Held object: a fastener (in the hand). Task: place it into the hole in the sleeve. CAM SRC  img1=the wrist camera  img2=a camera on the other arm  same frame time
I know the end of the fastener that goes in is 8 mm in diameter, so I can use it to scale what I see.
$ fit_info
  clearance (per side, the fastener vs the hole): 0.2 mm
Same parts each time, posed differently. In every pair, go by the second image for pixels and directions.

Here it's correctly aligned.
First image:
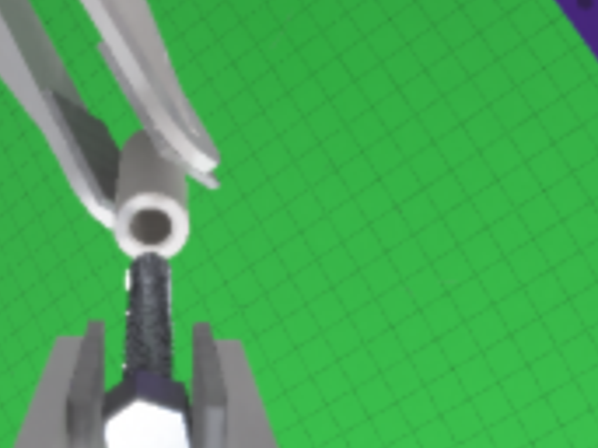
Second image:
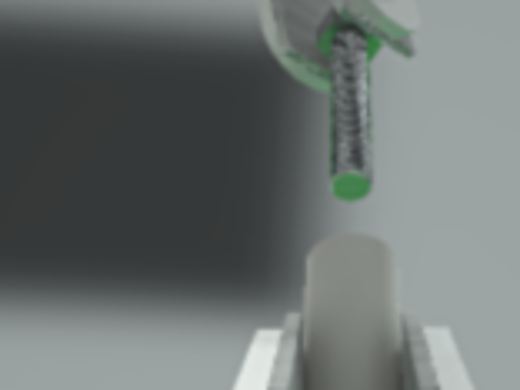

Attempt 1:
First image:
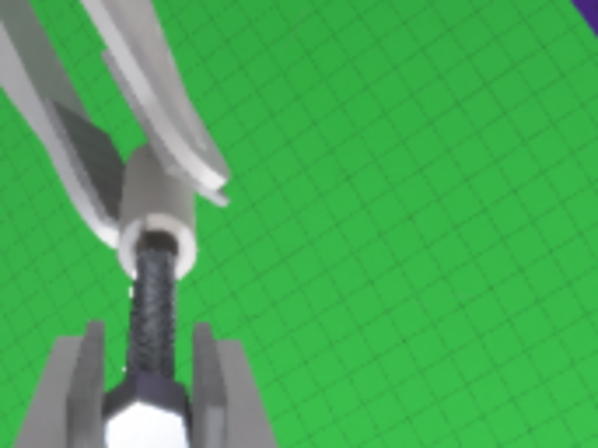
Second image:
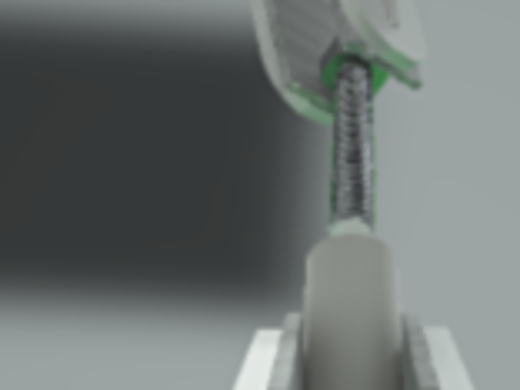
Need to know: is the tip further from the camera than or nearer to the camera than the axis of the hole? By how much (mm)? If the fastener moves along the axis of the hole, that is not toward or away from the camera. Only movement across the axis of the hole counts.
nearer, 0.1 mm
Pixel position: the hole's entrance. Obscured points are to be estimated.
[351, 262]

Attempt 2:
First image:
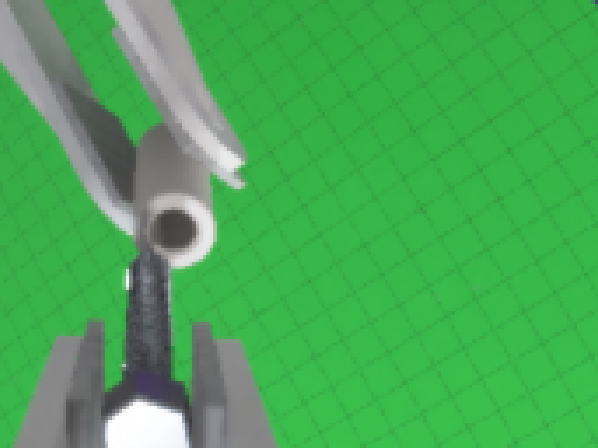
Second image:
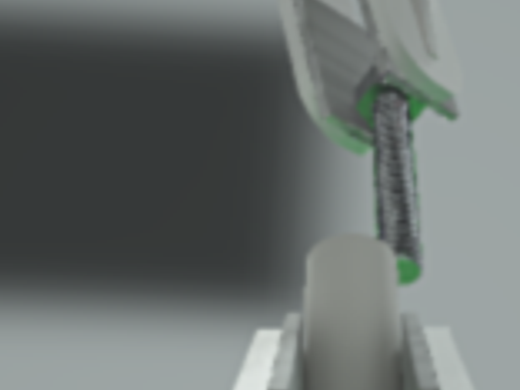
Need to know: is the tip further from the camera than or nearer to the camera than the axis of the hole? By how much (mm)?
further, 3.2 mm
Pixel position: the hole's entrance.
[351, 262]
